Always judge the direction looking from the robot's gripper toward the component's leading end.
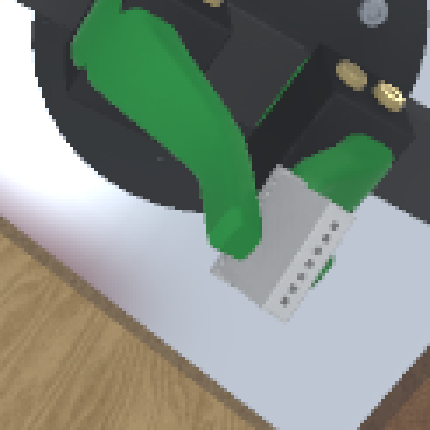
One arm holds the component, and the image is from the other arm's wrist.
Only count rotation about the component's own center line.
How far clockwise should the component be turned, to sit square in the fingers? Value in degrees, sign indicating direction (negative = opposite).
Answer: 5
